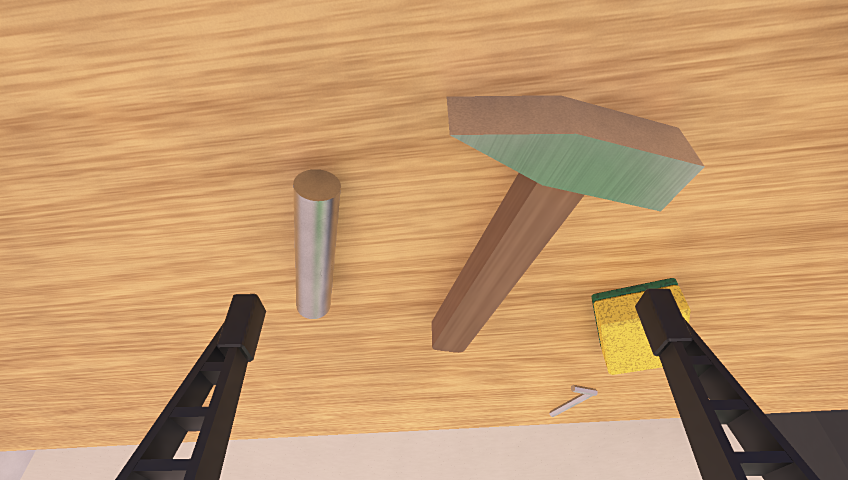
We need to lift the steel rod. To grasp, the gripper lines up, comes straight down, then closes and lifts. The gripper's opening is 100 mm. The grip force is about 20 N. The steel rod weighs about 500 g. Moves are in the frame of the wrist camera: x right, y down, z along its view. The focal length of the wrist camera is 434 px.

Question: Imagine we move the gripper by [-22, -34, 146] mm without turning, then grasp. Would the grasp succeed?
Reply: No

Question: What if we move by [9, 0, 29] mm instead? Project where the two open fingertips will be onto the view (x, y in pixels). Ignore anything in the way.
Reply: [322, 289] and [622, 285]

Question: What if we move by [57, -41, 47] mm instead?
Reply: [462, 173] and [728, 170]

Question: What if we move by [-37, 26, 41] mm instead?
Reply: [202, 359] and [480, 355]
